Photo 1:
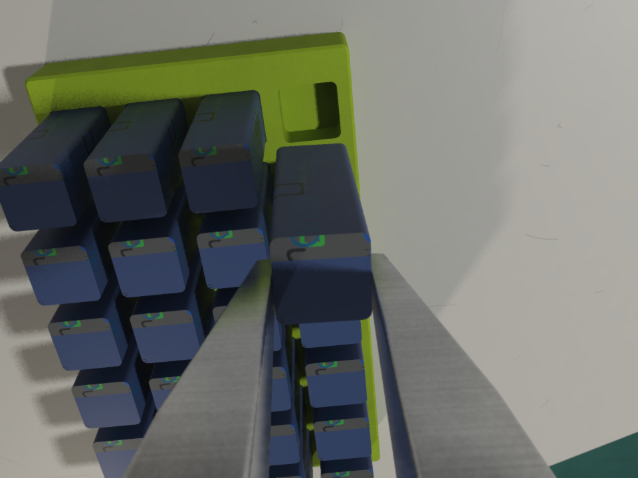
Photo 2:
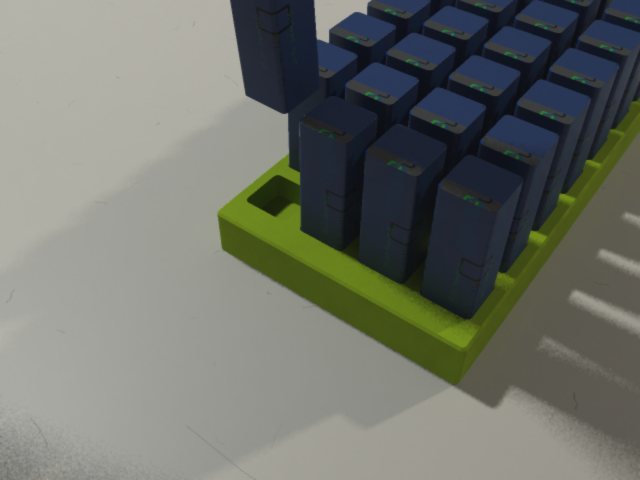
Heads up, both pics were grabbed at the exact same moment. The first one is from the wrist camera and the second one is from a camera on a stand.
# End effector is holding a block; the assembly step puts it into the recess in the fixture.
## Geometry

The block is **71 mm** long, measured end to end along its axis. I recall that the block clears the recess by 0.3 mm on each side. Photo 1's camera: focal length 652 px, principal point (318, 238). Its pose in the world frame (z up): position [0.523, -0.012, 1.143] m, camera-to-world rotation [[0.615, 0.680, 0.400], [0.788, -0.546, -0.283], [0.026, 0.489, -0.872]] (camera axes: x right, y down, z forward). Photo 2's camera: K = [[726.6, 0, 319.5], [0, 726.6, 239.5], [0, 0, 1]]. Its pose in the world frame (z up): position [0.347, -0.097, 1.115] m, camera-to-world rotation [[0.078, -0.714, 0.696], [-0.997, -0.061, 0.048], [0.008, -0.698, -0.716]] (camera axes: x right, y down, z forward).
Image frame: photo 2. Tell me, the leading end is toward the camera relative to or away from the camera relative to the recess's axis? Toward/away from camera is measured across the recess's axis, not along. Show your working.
Photo 2: leading end at (282, 90), recess at (280, 197)
Photo 1: leading end at (313, 178), recess at (309, 113)
Let g be the gap along the axis, d the offset away from photo 2's camera, and s the offset to the right in photo 2
s ≈ 2.5 mm
In photo 2 it looks 43.2 mm out along the axis: 0.74 g + 0.67 d = 43.2
In photo 1 it looks 0.1 mm across the axis (right is positive): 0.69 d - 0.72 s = 0.1
Solving: g = 55.9 mm, d = 2.8 mm
So: Away

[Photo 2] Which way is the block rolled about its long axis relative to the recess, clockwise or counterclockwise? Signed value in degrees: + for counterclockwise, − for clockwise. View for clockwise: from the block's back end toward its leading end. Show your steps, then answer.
Across its leading end, its midline runs from (263, 104) to (301, 76)
Matched to the recess, that would run from (264, 105) to (299, 75)
So it's rolled about 3° clockwise
So: -3

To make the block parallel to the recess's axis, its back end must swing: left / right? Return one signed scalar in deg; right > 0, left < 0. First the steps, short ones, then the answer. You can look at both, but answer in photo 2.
Leading end at (282, 90)
30 mm back along its center line: (275, 25)
If it were straight, that would be at (280, 22)
The difference has a component of 5.3 px left
At about 2.67 px/mm, that's 5.3 / 2.67 = 2.0 mm
Its back end leans asin(2.0 / 30) = 4° that way, so its leading end points right
So: 4

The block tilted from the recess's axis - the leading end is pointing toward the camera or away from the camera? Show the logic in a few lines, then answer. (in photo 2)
If it were straight, the block would be seen about 56° from end-on
It's seen about 53° from end-on
Its back end leans 56 - 53 = 3° toward the camera, so its leading end points away from the camera
So: Away
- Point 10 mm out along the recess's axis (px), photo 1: (310, 121)
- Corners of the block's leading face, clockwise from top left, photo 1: (275, 146), (346, 142), (348, 208), (281, 212)
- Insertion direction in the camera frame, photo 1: [-0.03, -0.49, 0.87]
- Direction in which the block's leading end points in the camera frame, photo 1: [-0.04, -0.42, 0.91]
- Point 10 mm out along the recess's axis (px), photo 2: (280, 180)
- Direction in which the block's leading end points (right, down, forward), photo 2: [0.06, 0.66, 0.75]
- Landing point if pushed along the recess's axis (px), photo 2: (286, 192)
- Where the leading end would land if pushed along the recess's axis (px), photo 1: (310, 122)
